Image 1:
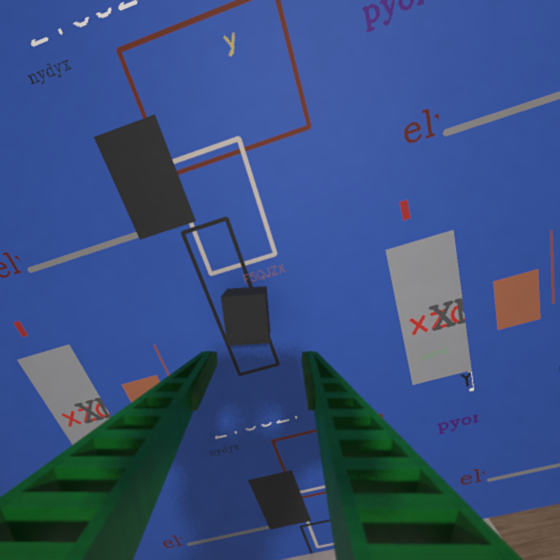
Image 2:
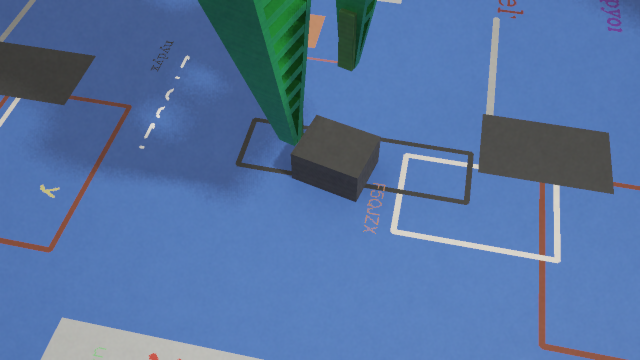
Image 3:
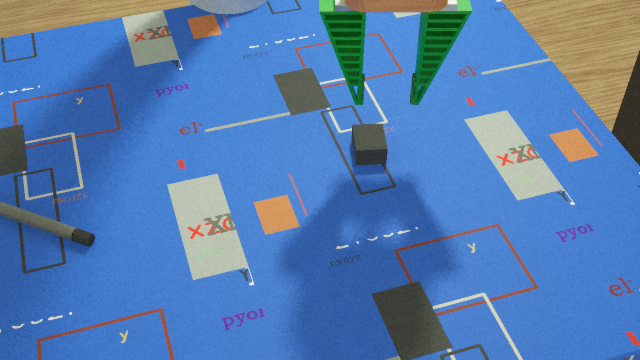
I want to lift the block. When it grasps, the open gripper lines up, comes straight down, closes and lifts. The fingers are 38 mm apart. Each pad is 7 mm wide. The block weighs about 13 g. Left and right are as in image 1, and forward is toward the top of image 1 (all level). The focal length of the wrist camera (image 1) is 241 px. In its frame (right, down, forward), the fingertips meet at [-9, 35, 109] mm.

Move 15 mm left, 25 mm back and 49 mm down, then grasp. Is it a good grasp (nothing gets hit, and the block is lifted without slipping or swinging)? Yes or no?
No
